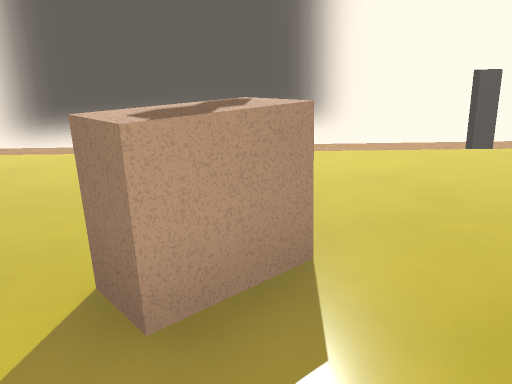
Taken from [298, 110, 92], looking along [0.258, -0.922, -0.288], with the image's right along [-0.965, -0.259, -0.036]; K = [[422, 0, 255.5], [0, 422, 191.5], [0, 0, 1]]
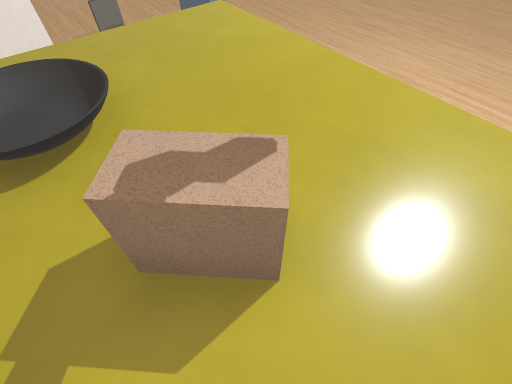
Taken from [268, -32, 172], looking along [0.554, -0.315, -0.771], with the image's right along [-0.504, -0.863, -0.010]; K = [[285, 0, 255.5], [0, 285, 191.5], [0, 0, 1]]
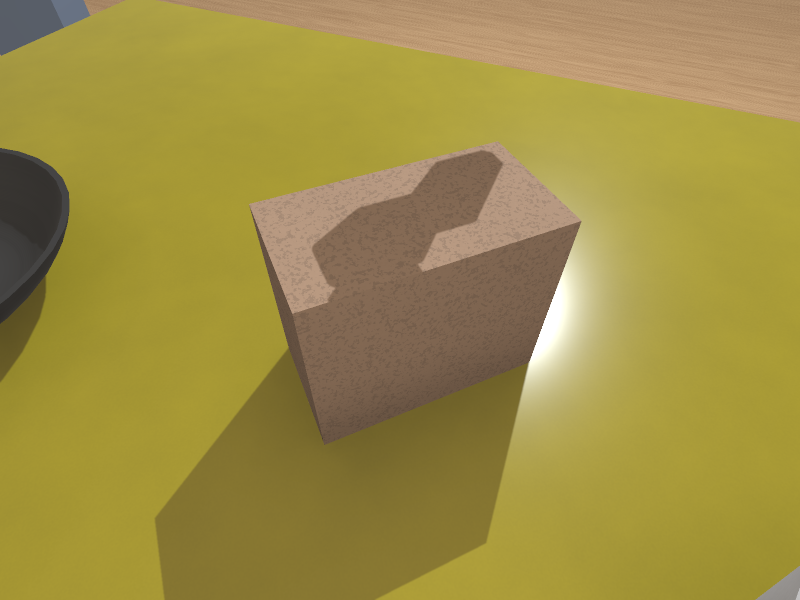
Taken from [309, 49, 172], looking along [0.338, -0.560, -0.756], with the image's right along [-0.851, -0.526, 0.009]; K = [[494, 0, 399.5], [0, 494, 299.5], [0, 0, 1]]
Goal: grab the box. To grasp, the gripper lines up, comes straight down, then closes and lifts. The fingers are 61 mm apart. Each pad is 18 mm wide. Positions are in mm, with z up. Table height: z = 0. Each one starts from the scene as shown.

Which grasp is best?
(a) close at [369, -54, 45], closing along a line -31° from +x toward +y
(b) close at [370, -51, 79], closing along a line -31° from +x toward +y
(a)

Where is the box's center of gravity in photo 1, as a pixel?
[204, 194]

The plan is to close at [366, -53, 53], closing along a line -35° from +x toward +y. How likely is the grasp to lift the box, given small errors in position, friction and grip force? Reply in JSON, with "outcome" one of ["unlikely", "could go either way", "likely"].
{"outcome": "likely"}

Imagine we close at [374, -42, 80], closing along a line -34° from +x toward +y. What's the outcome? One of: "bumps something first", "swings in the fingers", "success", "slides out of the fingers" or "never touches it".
never touches it

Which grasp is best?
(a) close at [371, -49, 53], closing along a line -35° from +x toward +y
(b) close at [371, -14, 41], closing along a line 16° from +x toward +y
(a)

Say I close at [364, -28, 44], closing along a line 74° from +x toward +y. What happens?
A finger hits the box on the way in.

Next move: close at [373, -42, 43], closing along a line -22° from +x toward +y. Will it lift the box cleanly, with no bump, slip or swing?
Yes

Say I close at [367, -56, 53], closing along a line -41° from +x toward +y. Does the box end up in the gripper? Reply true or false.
true

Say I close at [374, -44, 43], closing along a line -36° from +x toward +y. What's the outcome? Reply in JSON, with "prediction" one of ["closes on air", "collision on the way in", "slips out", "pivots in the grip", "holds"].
{"prediction": "holds"}
